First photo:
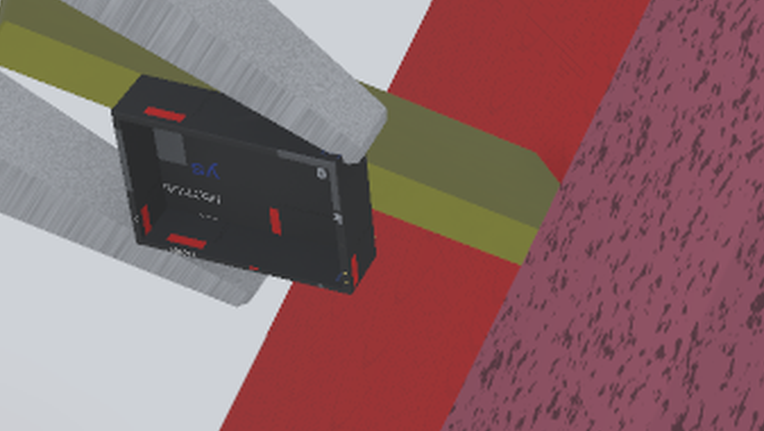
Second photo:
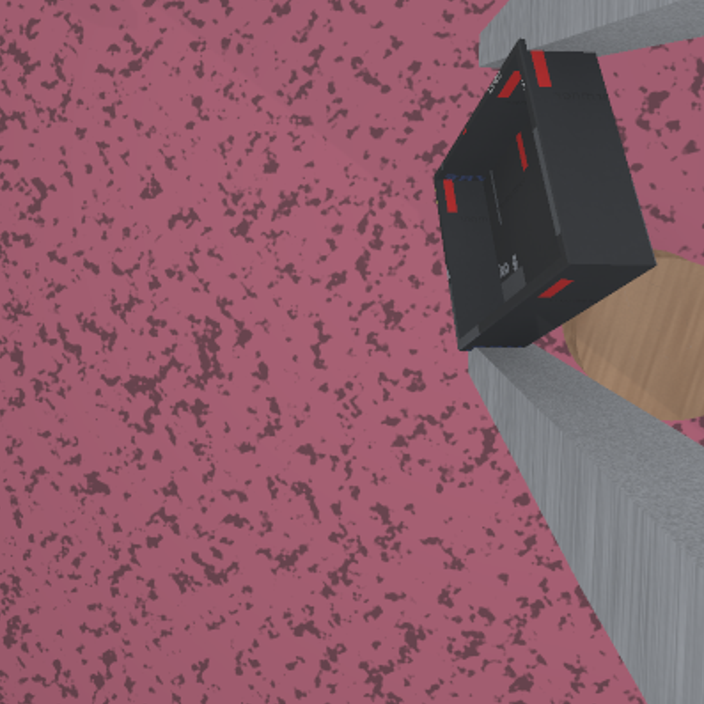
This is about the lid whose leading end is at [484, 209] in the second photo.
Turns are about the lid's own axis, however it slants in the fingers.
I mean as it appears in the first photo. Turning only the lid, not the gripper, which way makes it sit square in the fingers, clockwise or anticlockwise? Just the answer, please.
clockwise

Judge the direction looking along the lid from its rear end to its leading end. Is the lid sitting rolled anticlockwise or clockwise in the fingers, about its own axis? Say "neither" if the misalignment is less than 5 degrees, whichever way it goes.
clockwise

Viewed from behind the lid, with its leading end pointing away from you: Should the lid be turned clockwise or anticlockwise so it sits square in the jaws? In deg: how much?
30 degrees anticlockwise

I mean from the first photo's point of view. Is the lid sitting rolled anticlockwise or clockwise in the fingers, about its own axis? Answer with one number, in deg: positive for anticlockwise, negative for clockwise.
30
